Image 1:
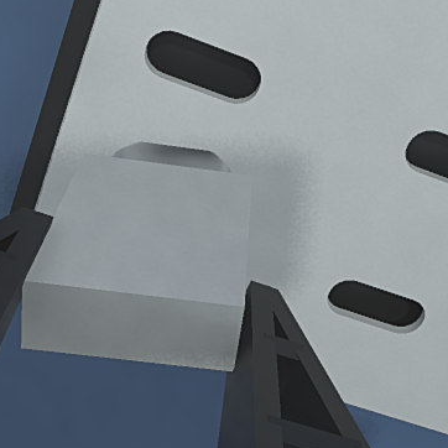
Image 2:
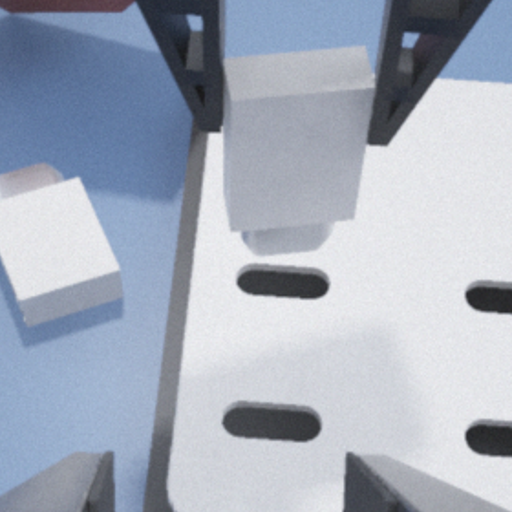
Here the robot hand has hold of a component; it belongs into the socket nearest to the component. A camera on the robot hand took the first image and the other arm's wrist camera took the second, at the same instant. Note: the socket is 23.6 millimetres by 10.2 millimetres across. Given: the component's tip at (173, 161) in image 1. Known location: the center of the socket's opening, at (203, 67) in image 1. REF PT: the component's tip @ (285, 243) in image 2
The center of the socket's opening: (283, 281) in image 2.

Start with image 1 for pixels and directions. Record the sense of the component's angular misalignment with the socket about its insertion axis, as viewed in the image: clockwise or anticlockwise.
anticlockwise

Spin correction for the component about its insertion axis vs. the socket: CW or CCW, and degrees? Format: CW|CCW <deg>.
CW 13

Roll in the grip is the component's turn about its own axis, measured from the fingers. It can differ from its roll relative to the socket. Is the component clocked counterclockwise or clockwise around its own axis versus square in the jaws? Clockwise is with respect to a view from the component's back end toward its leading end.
Counterclockwise

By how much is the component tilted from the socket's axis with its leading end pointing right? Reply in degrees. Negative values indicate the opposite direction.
0

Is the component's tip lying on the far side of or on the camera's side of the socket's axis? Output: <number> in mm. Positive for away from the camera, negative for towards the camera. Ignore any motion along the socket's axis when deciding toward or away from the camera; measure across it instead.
+9.1

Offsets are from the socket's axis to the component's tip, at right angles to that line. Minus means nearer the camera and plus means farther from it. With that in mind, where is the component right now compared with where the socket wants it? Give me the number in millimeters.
+9.1 mm

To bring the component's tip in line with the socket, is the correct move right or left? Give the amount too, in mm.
Right, 0.8 mm
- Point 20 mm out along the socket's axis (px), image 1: (192, 109)
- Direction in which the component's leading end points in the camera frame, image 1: [-0.02, -0.42, 0.91]
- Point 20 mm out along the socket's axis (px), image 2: (287, 221)
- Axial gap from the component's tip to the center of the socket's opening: 22.9 mm
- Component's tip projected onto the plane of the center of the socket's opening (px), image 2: (281, 311)
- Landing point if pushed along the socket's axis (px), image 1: (188, 107)
